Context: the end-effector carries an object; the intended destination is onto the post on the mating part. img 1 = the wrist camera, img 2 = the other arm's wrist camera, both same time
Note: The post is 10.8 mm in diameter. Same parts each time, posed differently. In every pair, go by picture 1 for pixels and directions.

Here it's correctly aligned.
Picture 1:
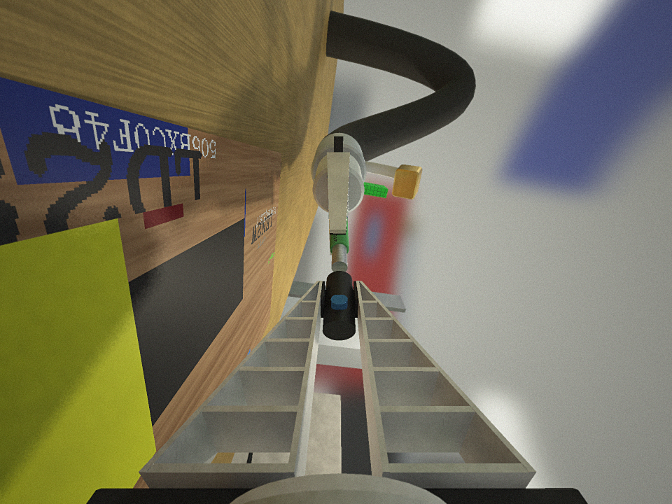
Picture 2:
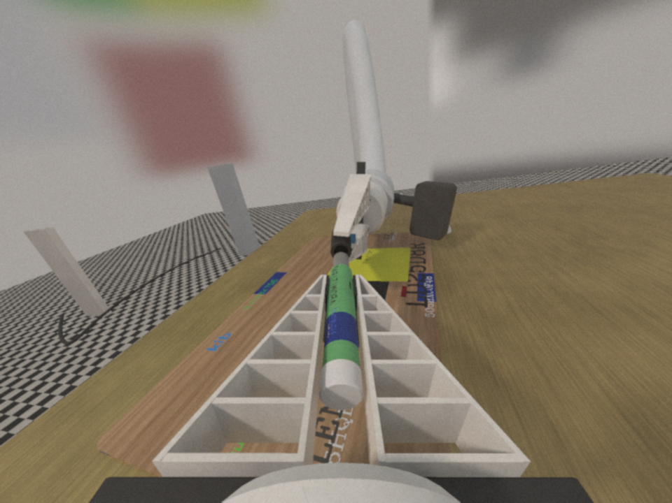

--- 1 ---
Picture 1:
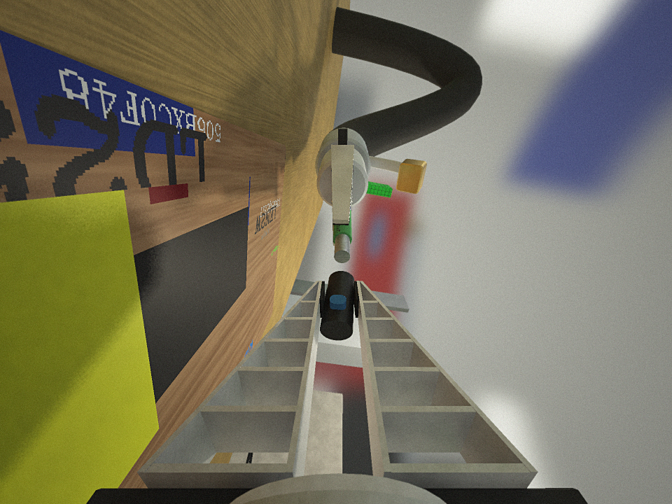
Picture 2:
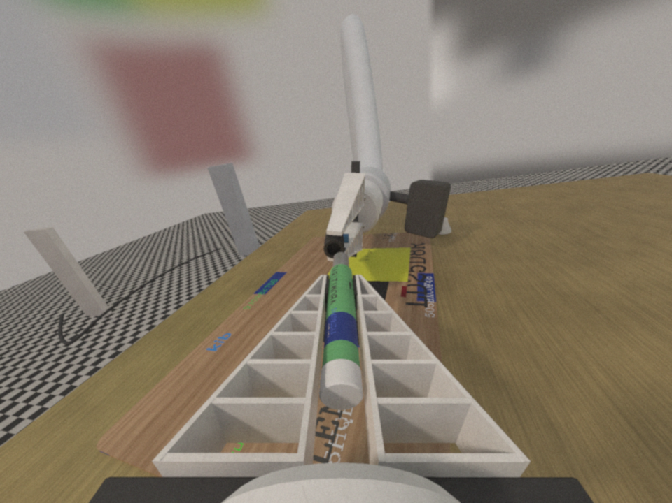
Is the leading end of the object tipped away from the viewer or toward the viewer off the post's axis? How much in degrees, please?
0°
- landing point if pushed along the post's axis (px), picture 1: (341, 263)

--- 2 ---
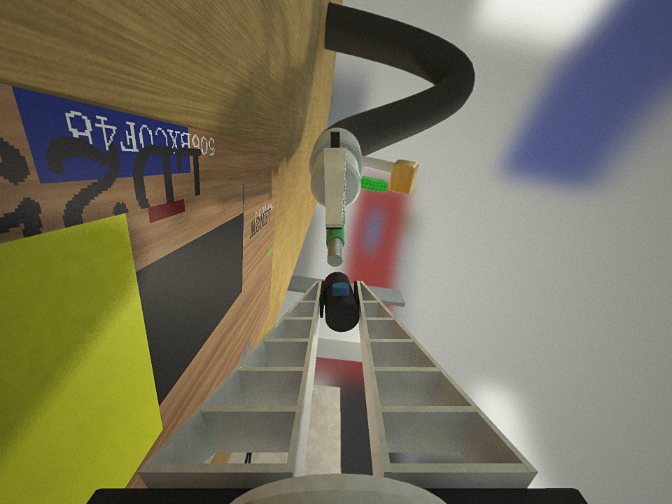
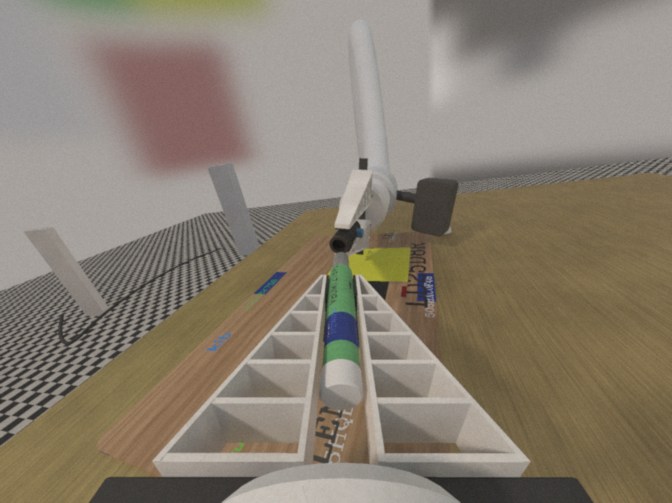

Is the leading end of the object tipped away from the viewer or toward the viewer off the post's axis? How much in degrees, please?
away, 19°
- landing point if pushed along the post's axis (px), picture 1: (337, 262)

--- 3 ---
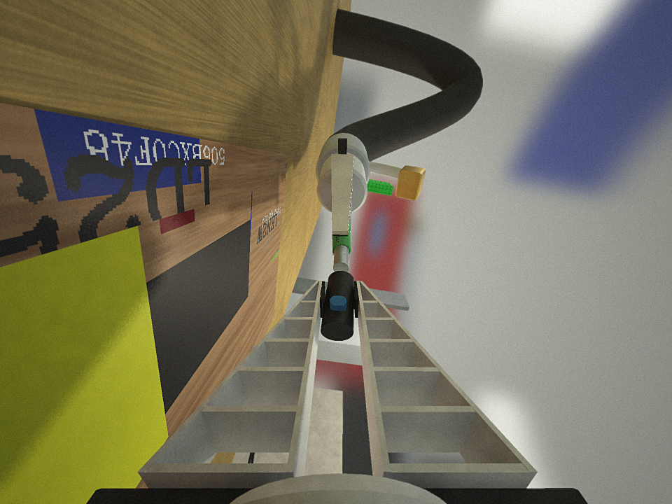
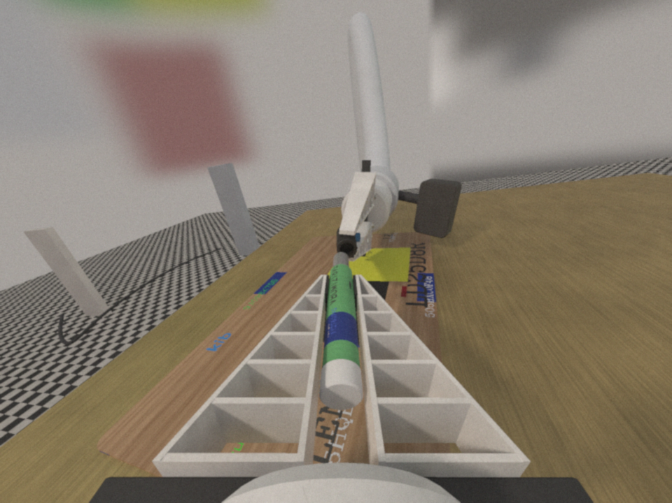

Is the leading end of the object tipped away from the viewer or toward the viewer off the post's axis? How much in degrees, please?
toward, 1°
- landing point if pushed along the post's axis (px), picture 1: (341, 263)

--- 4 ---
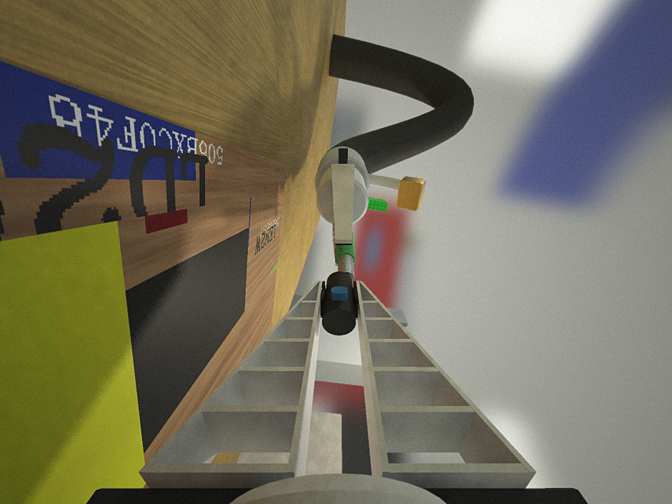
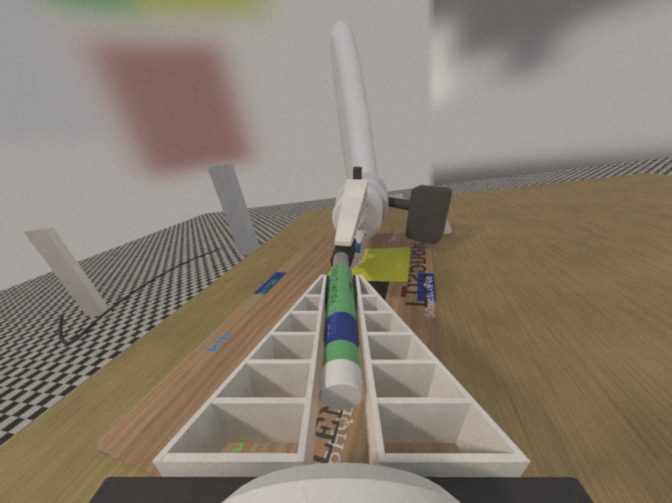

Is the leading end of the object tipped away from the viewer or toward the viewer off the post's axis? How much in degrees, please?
away, 9°
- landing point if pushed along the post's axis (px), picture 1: (339, 278)
